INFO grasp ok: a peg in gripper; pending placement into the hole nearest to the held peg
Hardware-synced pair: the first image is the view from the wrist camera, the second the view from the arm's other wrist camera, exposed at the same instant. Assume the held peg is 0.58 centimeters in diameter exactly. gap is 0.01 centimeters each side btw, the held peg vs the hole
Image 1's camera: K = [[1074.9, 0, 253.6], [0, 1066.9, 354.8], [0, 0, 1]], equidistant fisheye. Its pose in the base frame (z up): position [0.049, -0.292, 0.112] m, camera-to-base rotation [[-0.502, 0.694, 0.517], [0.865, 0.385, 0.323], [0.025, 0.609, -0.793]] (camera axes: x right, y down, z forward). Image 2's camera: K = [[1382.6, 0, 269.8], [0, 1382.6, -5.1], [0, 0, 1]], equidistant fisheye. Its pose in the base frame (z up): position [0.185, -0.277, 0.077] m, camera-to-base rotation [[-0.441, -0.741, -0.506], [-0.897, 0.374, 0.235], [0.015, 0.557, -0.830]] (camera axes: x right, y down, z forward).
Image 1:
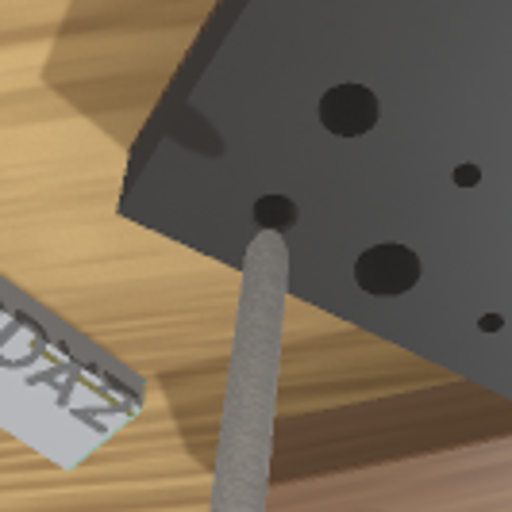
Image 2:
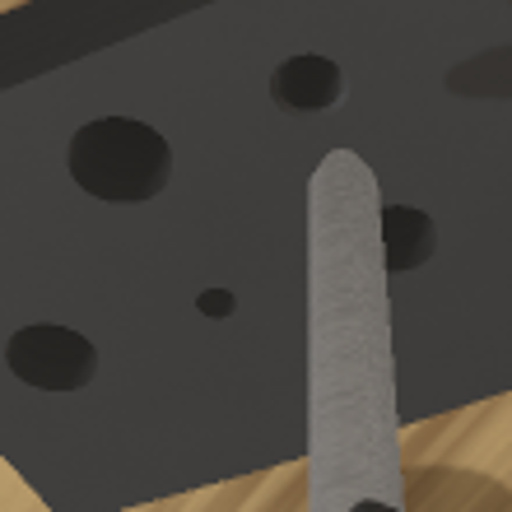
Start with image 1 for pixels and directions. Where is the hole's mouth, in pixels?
[273, 213]
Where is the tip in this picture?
[269, 239]
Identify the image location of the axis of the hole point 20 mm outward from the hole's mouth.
[272, 298]
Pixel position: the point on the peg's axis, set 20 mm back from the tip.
[257, 339]
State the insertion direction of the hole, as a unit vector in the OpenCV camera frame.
[0.02, -0.67, 0.75]
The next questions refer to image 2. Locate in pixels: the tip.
[342, 166]
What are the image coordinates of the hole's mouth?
[310, 86]
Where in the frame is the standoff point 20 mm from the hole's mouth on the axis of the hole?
[310, 223]
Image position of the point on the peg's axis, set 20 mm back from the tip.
[348, 310]
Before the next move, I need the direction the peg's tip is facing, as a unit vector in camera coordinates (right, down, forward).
[0.02, -0.42, 0.91]
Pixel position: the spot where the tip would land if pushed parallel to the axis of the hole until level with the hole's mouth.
[339, 97]
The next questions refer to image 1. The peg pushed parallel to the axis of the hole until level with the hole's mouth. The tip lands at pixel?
[269, 196]
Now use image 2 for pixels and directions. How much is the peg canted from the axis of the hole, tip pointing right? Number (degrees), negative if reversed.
0
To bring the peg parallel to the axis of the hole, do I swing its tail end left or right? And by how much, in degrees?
0°
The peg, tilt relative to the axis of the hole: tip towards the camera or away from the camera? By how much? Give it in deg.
4° away
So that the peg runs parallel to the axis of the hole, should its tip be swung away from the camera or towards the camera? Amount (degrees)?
4° towards
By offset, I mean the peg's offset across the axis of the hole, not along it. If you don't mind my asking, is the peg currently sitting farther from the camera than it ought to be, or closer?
farther
